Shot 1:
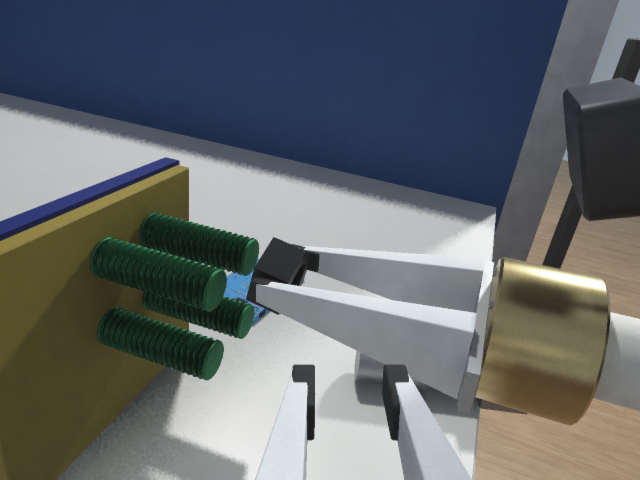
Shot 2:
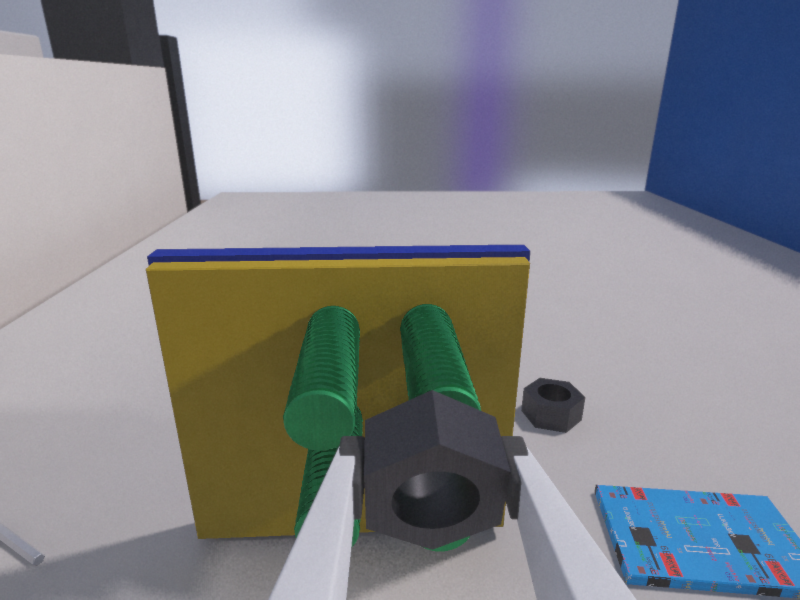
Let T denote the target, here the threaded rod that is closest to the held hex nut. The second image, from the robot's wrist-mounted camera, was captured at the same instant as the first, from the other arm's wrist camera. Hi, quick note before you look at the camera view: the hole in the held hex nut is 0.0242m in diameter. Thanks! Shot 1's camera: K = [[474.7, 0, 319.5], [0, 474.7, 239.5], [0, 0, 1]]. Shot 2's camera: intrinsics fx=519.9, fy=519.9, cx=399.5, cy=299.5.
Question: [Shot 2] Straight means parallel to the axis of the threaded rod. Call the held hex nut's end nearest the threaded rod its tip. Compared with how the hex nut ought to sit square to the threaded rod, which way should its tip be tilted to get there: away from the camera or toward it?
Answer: Away from the camera
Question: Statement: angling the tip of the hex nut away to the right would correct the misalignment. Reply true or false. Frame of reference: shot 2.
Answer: false
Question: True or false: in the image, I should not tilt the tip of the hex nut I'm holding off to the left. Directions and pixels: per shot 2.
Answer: False
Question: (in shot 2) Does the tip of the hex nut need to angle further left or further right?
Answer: Further left
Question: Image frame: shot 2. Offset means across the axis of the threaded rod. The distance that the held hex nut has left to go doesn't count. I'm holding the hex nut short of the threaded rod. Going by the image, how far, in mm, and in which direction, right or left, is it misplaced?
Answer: 7 mm, left
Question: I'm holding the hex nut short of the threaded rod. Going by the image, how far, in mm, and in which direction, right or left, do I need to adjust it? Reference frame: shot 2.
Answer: 7 mm, right
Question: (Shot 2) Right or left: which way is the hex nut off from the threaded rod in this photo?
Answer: It's off to the left.
